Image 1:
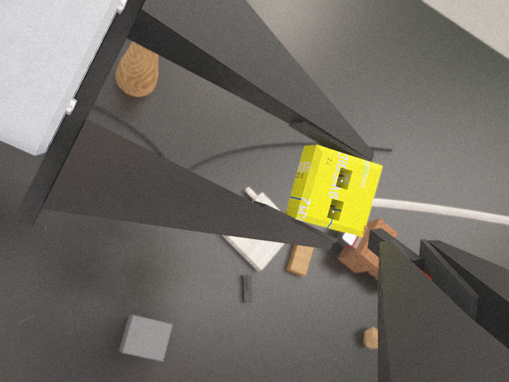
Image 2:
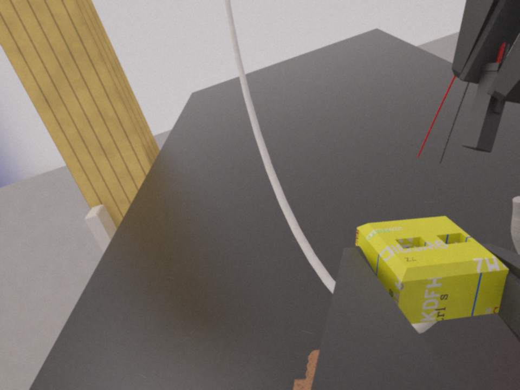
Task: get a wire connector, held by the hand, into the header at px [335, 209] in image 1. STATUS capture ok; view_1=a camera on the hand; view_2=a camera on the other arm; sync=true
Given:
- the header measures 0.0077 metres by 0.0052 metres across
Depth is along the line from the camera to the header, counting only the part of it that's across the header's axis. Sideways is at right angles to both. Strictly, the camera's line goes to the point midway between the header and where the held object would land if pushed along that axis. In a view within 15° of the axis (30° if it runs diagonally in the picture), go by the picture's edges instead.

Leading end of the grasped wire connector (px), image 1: (373, 237)
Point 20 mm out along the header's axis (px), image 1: (359, 215)
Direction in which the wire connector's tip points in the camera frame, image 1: [-0.37, -0.38, 0.85]
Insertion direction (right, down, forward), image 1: [-0.24, -0.06, 0.97]
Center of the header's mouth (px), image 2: (453, 238)
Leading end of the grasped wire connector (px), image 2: (476, 149)
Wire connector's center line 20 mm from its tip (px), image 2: (496, 76)
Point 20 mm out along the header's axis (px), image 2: (466, 171)
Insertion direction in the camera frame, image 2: [0.00, 0.92, 0.40]
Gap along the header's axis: 24 mm
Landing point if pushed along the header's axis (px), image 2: (461, 227)
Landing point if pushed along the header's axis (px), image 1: (344, 227)

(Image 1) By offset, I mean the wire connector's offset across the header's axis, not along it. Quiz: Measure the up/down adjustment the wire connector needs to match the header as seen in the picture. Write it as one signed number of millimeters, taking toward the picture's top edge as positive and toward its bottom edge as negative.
+6 mm

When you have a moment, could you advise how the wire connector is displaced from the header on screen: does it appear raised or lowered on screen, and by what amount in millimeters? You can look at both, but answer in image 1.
Lowered, 6 mm

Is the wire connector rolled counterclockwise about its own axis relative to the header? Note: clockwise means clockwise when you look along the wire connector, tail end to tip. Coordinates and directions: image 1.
Yes

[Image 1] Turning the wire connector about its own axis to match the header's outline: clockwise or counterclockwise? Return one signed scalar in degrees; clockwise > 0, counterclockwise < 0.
+19

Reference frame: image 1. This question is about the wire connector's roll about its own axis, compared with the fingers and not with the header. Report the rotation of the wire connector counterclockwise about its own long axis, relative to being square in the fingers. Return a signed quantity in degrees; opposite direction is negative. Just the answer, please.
-5

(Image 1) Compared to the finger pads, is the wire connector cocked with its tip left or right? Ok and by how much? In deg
Can't tell exactly from this view: somewhere between 24 degrees left and 5 degrees right. A closer look or another angle would help.

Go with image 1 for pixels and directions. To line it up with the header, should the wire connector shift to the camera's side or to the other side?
the camera's side

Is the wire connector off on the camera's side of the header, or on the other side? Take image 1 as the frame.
the other side

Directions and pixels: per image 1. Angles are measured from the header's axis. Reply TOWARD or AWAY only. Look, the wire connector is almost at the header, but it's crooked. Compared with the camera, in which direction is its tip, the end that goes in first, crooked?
TOWARD

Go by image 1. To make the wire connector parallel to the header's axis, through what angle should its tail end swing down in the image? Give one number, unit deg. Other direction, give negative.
-16

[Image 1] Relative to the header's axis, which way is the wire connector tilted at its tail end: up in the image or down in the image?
Down

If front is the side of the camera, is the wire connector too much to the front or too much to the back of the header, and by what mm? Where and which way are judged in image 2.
Too much to the back, 8 mm.
